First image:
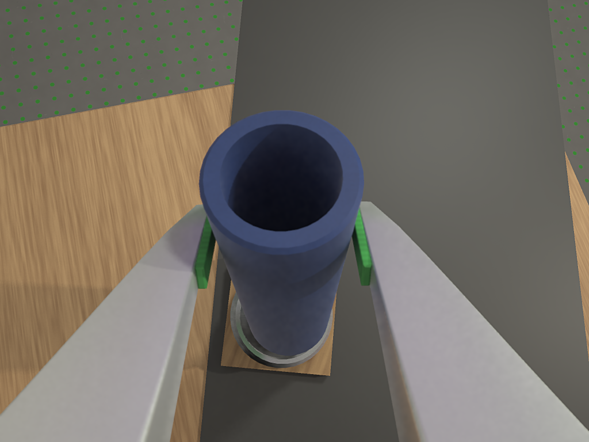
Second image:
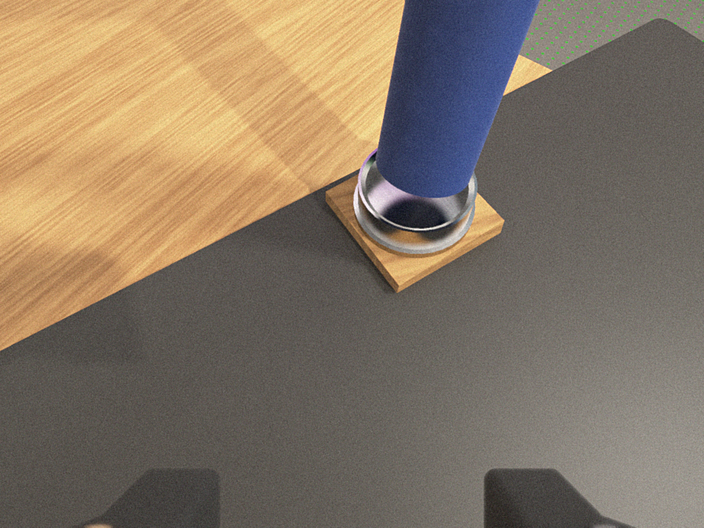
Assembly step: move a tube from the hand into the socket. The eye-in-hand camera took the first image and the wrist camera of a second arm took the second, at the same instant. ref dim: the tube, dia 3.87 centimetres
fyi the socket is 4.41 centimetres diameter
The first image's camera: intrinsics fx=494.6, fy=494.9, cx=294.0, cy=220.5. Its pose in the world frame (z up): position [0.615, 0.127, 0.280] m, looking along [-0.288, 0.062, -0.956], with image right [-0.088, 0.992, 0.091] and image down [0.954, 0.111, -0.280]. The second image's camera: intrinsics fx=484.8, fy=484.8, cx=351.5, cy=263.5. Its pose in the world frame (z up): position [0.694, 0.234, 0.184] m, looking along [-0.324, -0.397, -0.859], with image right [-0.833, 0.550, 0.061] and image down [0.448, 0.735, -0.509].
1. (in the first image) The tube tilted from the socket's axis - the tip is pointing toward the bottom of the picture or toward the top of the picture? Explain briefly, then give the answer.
Tip at (288, 314)
50 mm back along its center line: (286, 283)
If it were straight, that would be at (297, 312)
The difference has a component of 29.4 px toward the top of the picture
At about 2.63 px/mm, that's 29.4 / 2.63 = 11.2 mm
Its rear end leans asin(11.2 / 50) = 13° that way, so its tip points toward the bottom of the picture
=> down
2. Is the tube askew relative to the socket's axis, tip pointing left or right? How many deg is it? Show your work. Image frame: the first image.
Tip at (288, 314)
50 mm back along its center line: (286, 283)
If it were straight, that would be at (297, 312)
The difference has a component of 10.6 px left
At about 2.59 px/mm, that's 10.6 / 2.59 = 4.1 mm
Its rear end leans asin(4.1 / 50) = 5° that way, so its tip points right
=> 5° right
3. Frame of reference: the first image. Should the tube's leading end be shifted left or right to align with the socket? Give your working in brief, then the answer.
Tip at (288, 314), socket at (283, 314)
Gap along the axis ≈ 12.8 mm
Pushed straight in, it lands at (286, 314)
Its miss has a component of 3.3 px right
Scale that way ≈ 1.97 px/mm
Offset = 3.3 / 1.97 = 1.7 mm
=> left
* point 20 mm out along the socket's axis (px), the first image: (285, 314)
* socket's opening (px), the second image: (417, 182)
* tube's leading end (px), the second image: (423, 164)
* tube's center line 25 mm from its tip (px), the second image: (439, 110)
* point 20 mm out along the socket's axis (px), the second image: (423, 150)
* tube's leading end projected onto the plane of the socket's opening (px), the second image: (419, 184)
